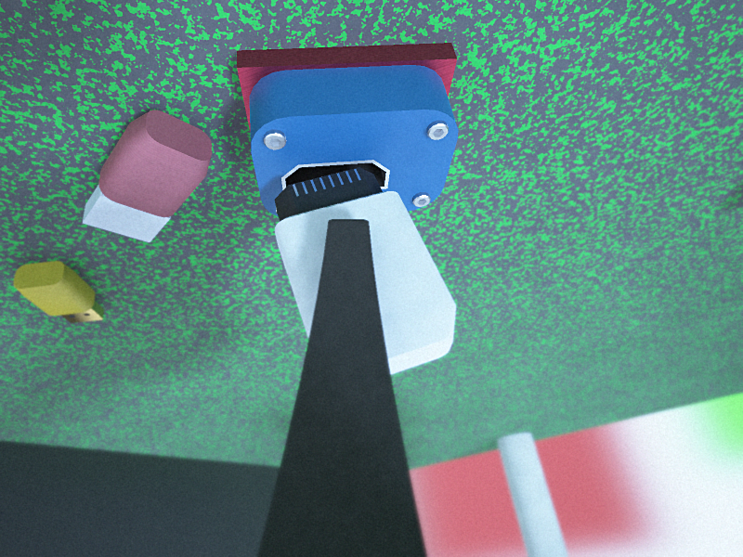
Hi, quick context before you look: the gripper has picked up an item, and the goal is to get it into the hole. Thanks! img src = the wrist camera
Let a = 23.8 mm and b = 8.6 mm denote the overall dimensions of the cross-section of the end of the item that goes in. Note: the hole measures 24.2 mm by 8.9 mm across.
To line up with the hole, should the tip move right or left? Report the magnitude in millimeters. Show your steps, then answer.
Tip at (325, 188), hole at (336, 177)
Gap along the axis ≈ 4.7 mm
Pushed straight in, it lands at (323, 172)
Its miss has a component of 12.4 px left
Scale that way ≈ 4.21 px/mm
Offset = 12.4 / 4.21 = 2.9 mm
Final answer: right, 2.9 mm

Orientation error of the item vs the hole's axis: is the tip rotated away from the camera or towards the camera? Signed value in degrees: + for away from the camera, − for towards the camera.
+1

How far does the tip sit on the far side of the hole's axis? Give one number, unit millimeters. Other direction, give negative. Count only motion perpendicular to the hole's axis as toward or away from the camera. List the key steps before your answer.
Tip at (325, 188), hole at (336, 177)
Gap along the axis ≈ 4.7 mm
Pushed straight in, it lands at (323, 172)
Its miss has a component of 6.4 px towards the camera
Scale that way ≈ 2.84 px/mm
Offset = 6.4 / 2.84 = 2.3 mm
Final answer: -2.3

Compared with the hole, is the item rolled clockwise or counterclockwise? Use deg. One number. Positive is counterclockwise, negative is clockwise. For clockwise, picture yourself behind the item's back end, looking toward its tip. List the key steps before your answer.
Across its tip, its midline runs from (274, 201) to (373, 175)
Matched to the hole, that would run from (274, 200) to (373, 176)
So it's rolled about 1° counterclockwise
Final answer: +1

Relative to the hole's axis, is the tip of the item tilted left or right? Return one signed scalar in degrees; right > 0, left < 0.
-12

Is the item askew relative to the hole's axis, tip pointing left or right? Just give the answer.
left
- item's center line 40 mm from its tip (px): (387, 337)
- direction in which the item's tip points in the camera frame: [-0.35, -0.81, 0.48]
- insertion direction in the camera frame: [-0.14, -0.86, 0.48]
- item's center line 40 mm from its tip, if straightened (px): (345, 349)
